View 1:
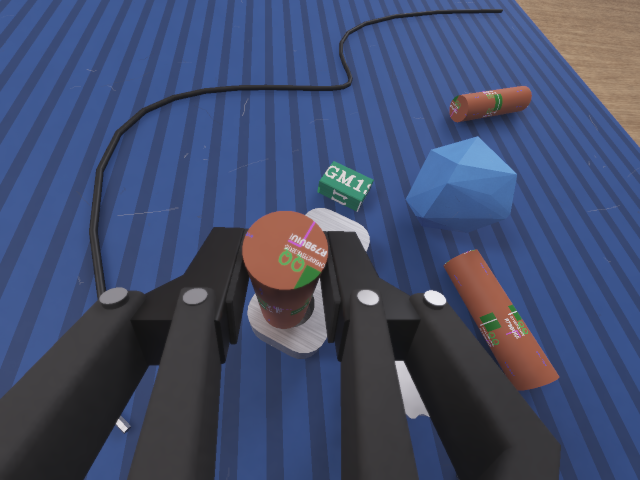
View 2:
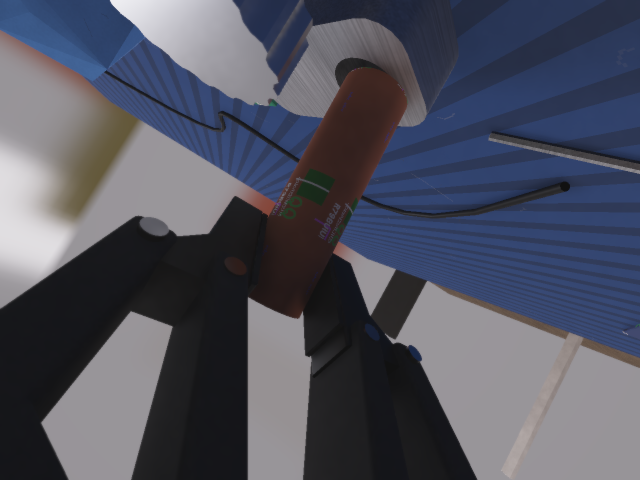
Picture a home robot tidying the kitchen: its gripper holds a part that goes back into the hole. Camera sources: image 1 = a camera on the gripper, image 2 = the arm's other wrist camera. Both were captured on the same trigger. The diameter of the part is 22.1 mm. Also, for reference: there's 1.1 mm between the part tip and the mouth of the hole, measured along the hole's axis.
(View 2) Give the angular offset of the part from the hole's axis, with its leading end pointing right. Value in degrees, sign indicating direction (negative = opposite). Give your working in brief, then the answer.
Leading end at [375, 95]
50 mm back along its center line: [303, 229]
If it were straight, that would be at [298, 228]
The difference has a component of 4.6 px right
At about 3.24 px/mm, that's 4.6 / 3.24 = 1.4 mm
Its back end leans asin(1.4 / 50) = 2° that way, so its leading end points left
Answer: -2
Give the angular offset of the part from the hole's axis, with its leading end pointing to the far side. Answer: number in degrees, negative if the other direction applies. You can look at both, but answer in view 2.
4
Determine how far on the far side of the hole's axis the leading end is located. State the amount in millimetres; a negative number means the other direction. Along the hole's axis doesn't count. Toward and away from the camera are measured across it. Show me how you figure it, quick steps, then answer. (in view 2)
View 2: leading end at [375, 95], hole at [367, 88]
View 1: leading end at [284, 305], hole at [290, 302]
Let g be the gap along the axis, d the offset away from view 2's camera, and s the offset to the right in view 2
s ≈ 3.4 mm
In view 2 it looks 0.5 mm out along the axis: 0.85 g + 0.52 d - 0.01 s = 0.5
In view 1 it looks -1.6 mm out along the axis: 0.29 g + 0.89 d - 0.35 s = -1.6
Solving: g = 1.1 mm, d = -0.8 mm
Answer: -0.8
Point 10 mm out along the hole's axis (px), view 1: [291, 296]
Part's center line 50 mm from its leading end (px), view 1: [285, 275]
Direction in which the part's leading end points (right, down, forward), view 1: [-0.12, 0.41, 0.91]
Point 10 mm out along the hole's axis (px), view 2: [352, 114]
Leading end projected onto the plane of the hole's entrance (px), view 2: [376, 93]
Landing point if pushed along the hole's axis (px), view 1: [284, 306]
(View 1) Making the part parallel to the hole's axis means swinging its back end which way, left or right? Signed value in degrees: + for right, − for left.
0
